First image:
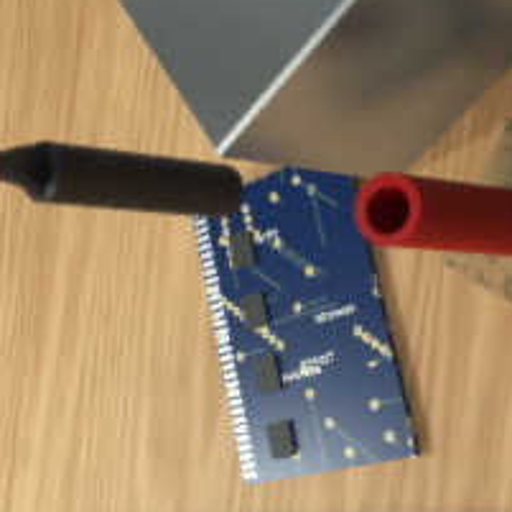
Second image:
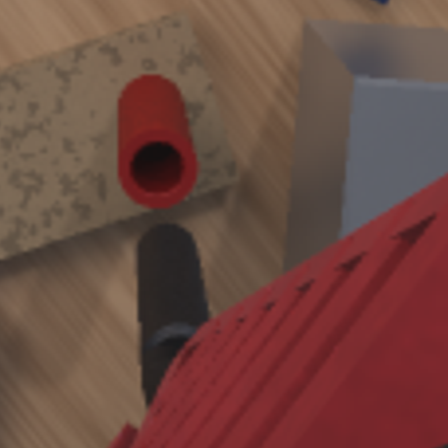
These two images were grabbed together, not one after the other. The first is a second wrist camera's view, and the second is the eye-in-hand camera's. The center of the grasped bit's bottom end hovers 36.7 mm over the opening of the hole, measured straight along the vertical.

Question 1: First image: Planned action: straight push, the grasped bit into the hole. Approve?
Yes. It's lined up and straight, so slide it straight in.
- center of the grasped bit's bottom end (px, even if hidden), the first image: [226, 191]
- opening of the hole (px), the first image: [386, 209]
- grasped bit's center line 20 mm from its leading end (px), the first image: [117, 180]
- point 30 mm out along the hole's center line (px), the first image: [258, 195]
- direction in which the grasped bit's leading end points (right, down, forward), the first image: [0.80, 0.05, 0.60]
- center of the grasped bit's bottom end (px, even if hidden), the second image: [166, 252]
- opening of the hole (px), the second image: [157, 168]
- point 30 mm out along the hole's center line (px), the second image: [165, 234]
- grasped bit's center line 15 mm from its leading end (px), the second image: [171, 297]
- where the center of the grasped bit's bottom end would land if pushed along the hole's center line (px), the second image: [157, 169]
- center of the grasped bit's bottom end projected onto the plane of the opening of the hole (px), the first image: [387, 209]
